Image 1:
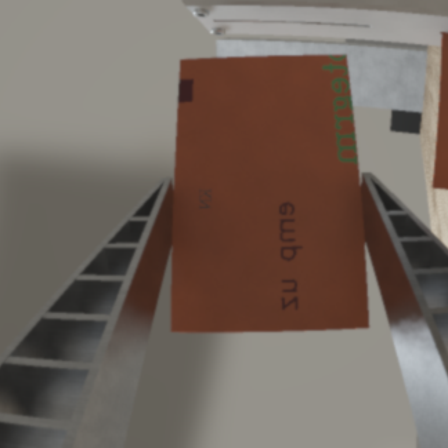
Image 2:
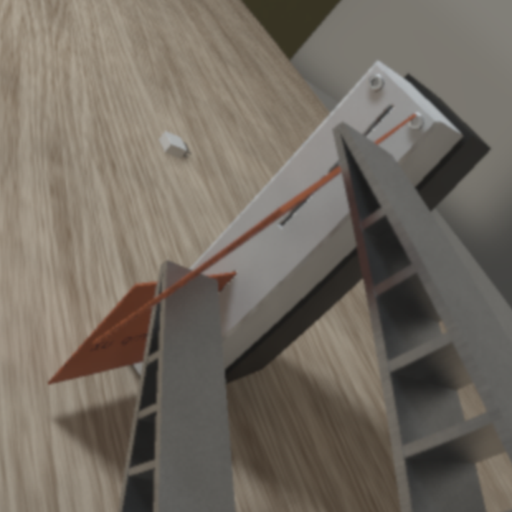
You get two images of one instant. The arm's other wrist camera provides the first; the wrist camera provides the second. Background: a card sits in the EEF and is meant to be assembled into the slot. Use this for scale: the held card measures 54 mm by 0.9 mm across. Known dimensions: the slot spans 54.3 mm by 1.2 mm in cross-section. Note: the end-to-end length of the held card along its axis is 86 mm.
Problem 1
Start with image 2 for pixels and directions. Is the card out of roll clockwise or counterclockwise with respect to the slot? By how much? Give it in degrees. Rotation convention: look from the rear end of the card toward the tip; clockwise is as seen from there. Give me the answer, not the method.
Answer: Clockwise, 12°
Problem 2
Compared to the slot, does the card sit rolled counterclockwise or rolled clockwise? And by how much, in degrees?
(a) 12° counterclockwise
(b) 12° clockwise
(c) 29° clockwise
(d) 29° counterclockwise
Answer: b
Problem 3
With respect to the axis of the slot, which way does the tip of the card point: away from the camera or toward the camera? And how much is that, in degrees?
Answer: Away, 5°
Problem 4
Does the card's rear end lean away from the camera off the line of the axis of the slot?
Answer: No
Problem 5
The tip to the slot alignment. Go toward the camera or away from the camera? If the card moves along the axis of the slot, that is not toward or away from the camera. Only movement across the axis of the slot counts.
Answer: Away
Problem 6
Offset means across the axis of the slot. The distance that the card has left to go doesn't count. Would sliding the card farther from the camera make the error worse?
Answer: No
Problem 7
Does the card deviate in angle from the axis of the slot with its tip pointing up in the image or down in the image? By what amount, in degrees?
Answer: Up, 17°
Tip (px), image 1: (263, 56)
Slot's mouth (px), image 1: (290, 22)
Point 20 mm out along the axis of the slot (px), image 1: (283, 77)
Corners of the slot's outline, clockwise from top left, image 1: (217, 20), (366, 25), (366, 26), (218, 21)
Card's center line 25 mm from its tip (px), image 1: (265, 124)
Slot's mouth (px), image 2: (334, 167)
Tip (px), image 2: (344, 168)
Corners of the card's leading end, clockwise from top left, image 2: (282, 212), (411, 115), (413, 118), (284, 214)
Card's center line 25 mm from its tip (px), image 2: (311, 192)
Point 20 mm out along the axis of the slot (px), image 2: (307, 162)
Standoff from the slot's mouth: 15.3 mm
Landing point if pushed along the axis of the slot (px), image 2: (362, 172)
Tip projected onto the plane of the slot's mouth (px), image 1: (268, 13)
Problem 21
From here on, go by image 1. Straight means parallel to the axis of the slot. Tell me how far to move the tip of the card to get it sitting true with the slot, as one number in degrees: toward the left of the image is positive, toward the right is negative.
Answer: -8°
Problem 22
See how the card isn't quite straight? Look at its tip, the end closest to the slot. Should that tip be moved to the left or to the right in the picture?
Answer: Right
